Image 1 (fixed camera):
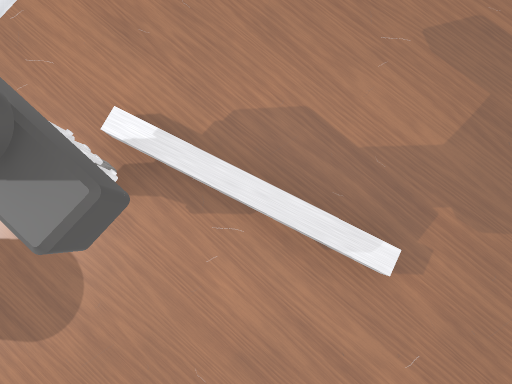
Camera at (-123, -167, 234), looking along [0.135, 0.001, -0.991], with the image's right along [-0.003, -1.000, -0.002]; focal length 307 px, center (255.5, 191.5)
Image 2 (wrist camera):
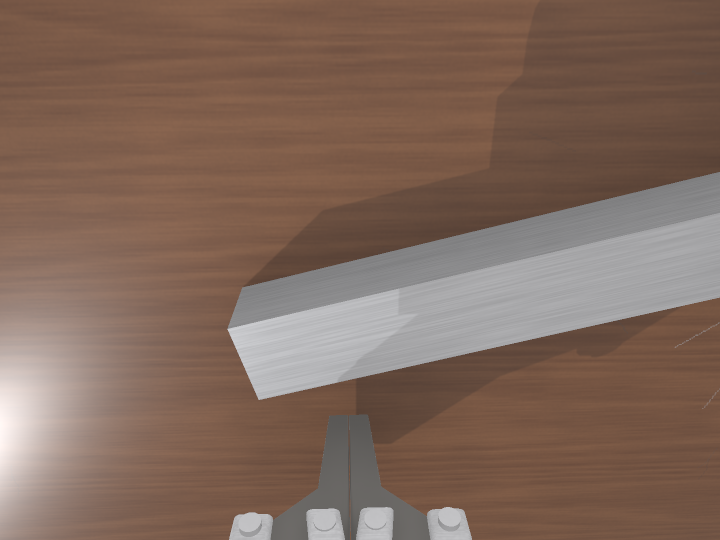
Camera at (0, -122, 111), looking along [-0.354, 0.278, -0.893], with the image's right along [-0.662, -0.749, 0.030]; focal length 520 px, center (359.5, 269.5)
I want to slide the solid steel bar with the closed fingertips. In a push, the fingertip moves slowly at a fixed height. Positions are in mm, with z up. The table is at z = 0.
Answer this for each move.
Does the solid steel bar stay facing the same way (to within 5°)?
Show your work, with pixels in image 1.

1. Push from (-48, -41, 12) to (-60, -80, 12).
Center of mass: (247, 189)
Path: (87, 133) to (138, 149)
Looking along the push, its line passes 5 mm left of the center of mass.
The fingertip meets that side 80° from head-on, so it slides along it, and the force ends up near the center of mass.
Answer: Yes.
